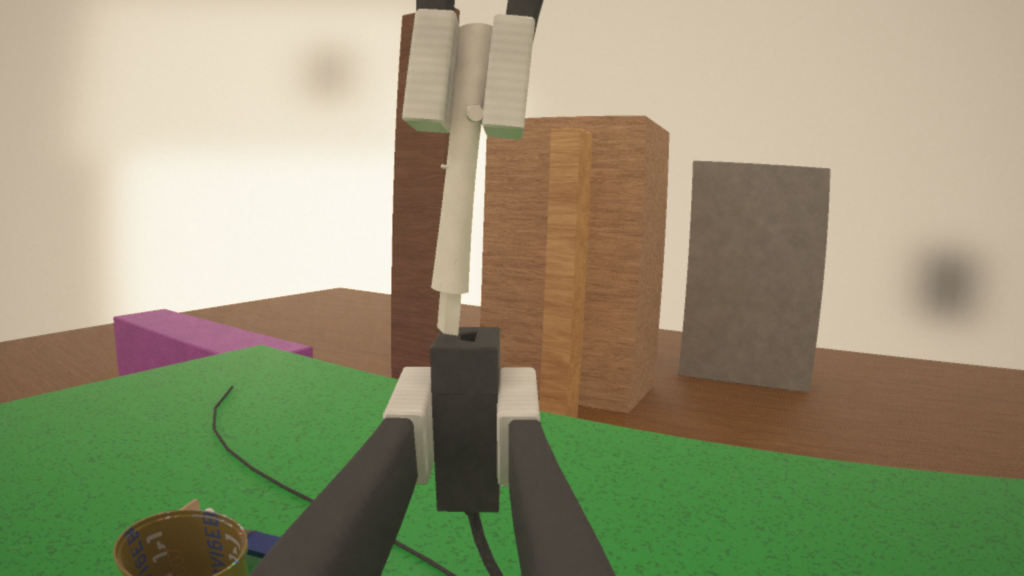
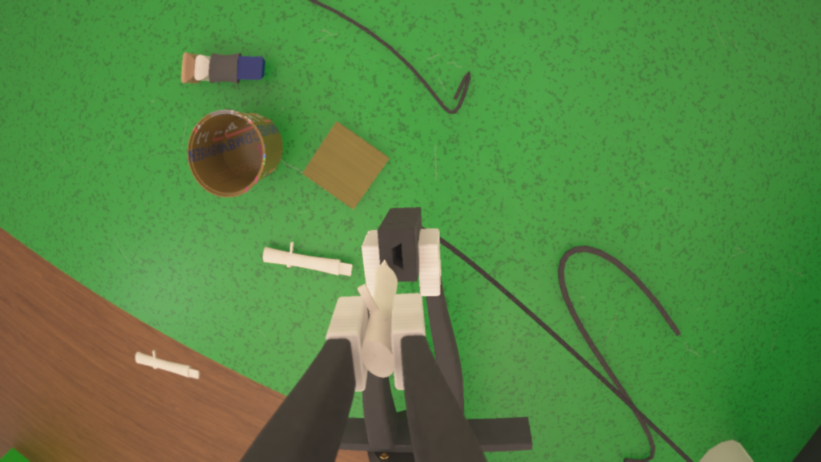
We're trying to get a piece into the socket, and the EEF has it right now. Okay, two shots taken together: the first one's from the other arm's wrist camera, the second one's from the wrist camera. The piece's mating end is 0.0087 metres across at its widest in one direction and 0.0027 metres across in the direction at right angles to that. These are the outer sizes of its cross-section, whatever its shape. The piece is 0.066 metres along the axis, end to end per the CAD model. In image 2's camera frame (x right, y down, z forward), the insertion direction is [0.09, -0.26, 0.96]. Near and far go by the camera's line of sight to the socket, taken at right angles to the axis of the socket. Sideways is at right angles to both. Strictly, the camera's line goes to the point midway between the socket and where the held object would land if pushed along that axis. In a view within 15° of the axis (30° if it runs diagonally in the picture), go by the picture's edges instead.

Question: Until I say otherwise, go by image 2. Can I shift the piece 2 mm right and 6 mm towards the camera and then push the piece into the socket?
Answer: No. Swing the piece's rear end 5 degrees left and 2 degrees away from the camera, pivoting on its tip. Twist it 21 degrees clockwise, as seen from its rear end. Then make that move, and push it straight in.
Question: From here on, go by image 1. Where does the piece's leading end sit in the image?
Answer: (446, 330)
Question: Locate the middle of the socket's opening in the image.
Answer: (467, 336)
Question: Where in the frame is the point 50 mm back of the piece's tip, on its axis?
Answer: (468, 100)
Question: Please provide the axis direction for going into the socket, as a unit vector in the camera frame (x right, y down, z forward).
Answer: [0.00, 0.99, 0.14]
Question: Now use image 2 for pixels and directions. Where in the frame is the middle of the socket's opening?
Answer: (397, 256)
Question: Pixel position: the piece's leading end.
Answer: (386, 270)
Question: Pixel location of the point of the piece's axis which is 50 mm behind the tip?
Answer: (380, 330)
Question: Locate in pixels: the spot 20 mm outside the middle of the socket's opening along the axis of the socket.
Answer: (390, 274)
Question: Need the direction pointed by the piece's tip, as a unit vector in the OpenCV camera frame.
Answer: [-0.01, -0.26, 0.96]
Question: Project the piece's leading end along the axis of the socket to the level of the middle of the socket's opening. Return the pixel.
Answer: (387, 268)
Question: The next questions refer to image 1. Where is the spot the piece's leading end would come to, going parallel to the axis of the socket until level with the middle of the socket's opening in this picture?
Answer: (446, 340)
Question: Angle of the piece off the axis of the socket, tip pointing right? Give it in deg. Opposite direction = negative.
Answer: -6
